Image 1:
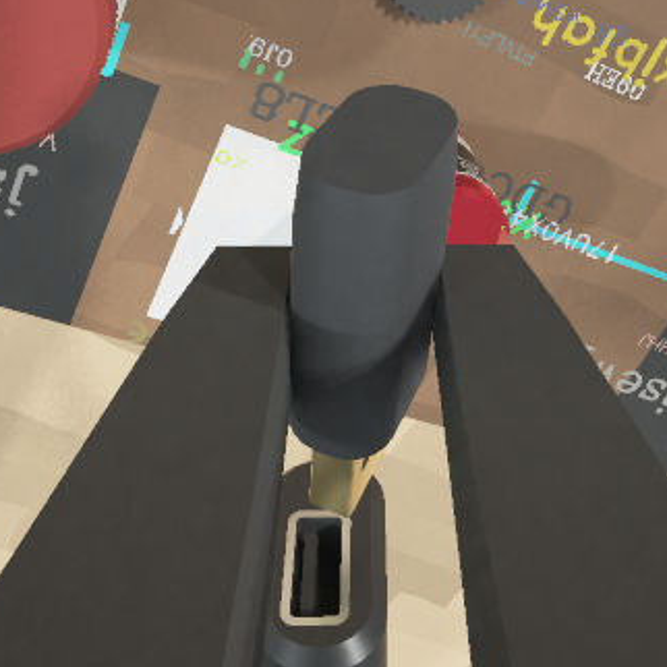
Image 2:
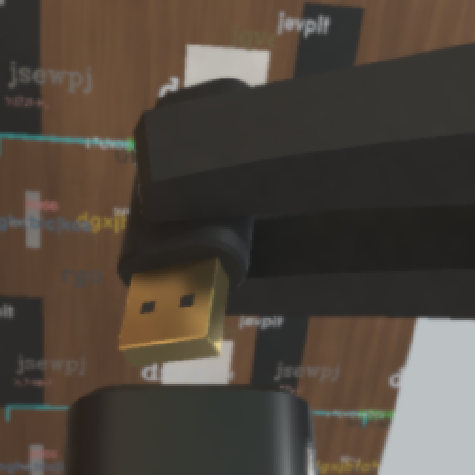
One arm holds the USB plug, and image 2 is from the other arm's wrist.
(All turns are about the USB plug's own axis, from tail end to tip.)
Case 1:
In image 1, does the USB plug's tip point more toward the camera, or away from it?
Away
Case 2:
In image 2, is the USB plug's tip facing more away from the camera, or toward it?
Toward
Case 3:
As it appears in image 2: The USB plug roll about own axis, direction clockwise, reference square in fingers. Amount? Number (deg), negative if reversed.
-24
